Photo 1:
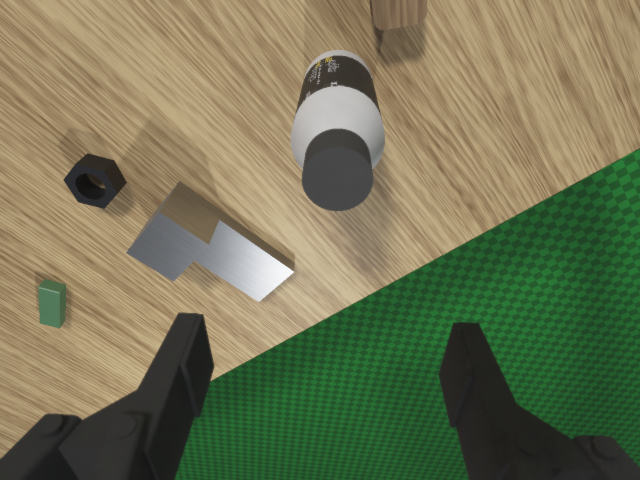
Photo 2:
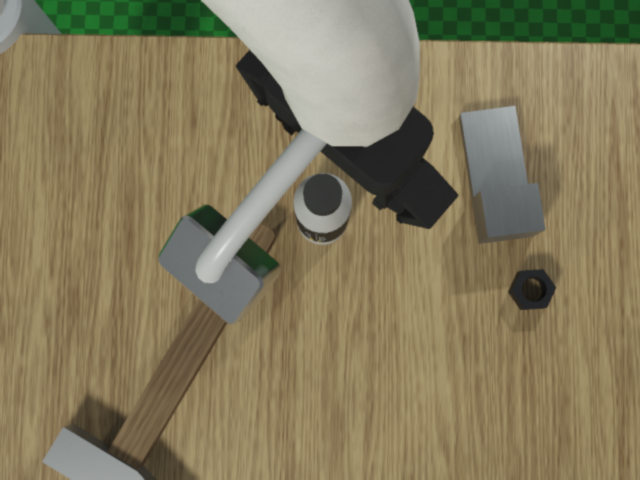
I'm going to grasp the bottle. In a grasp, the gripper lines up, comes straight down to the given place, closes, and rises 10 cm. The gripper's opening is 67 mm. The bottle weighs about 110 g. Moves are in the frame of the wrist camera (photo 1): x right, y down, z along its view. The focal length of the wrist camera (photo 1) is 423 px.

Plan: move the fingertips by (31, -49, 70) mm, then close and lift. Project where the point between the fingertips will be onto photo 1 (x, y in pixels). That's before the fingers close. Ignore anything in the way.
(392, 197)

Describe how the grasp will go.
A finger hits the bottle on the way in.

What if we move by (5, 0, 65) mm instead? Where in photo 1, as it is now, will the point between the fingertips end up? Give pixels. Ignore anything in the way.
(336, 308)

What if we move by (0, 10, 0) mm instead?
(326, 381)
